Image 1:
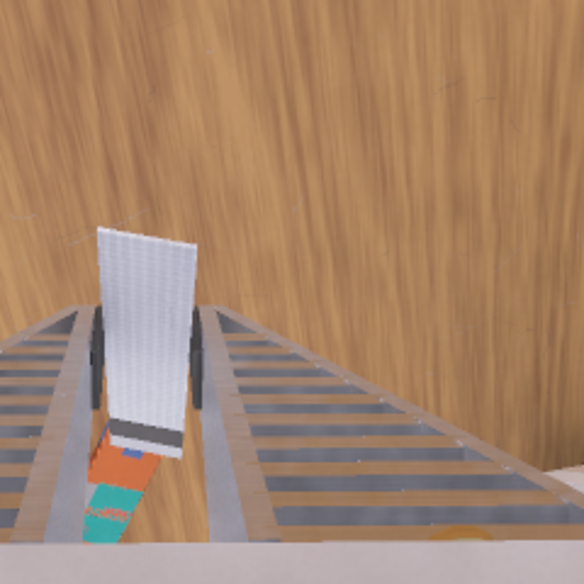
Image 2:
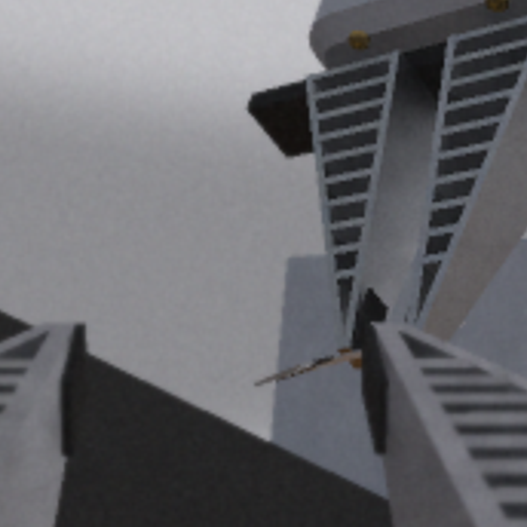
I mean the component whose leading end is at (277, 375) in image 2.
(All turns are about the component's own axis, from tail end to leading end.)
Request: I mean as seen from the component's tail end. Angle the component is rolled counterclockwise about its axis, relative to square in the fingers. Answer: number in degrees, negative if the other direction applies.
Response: -12
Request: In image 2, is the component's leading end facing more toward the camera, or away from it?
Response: toward
